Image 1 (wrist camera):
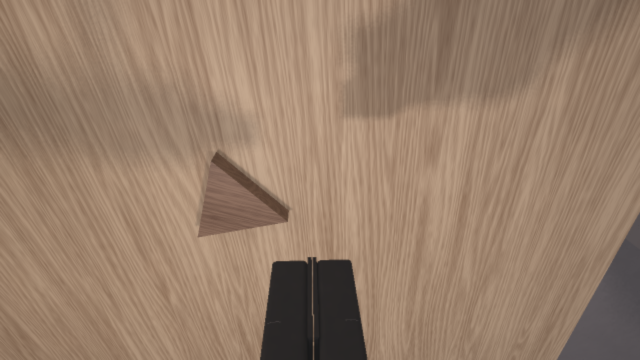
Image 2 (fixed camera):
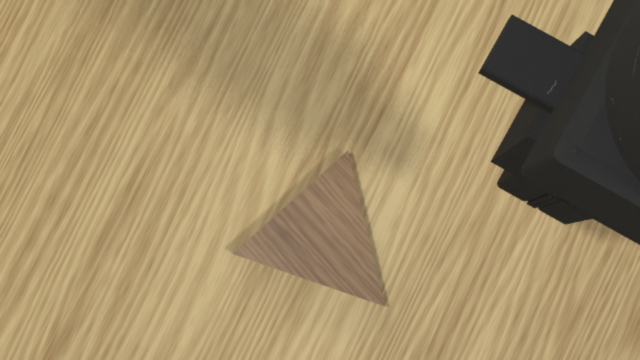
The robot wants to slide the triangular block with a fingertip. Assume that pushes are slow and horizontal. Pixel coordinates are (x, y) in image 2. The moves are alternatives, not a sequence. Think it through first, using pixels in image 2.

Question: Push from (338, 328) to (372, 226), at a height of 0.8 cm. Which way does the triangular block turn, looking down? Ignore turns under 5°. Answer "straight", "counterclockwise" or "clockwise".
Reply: Center of mass: (321, 237)
Looking along the push, its line passes 2.3 cm right of the center of mass.
Pushing on the right turns it counterclockwise.
Answer: counterclockwise

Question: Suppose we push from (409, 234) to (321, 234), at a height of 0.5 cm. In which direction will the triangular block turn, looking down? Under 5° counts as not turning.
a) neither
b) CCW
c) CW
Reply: Center of mass: (321, 237)
Looking along the push, its line passes 0.1 cm right of the center of mass.
That leaves almost no lever to turn it.
Answer: a

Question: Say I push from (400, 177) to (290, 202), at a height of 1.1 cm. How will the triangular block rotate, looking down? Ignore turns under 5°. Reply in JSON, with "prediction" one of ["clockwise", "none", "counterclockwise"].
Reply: Center of mass: (321, 237)
Looking along the push, its line passes 2.0 cm right of the center of mass.
Pushing on the right turns it counterclockwise.
Answer: {"prediction": "counterclockwise"}
